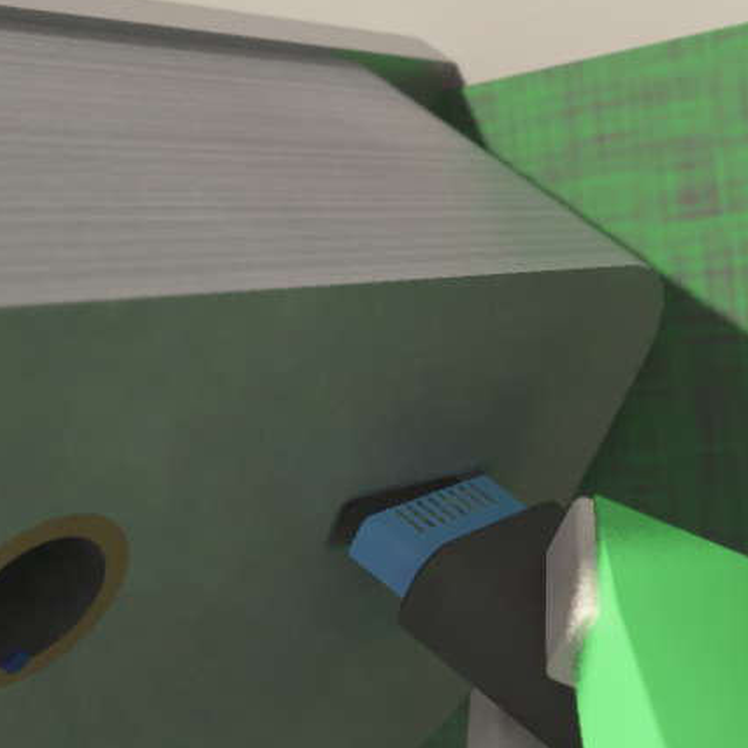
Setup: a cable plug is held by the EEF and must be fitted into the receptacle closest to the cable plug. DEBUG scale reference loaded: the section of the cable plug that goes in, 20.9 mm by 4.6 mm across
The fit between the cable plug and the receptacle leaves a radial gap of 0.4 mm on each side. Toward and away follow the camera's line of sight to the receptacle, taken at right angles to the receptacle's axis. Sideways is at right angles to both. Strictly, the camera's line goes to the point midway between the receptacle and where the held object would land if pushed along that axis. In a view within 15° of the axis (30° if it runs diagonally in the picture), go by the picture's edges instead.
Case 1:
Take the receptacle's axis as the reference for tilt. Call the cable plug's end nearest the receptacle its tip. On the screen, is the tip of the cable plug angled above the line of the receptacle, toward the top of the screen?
No
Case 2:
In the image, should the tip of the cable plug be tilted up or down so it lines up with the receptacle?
up
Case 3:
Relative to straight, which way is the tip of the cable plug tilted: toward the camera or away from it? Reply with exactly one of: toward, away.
toward
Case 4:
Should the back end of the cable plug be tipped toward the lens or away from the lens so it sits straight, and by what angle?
Toward the lens, 5°
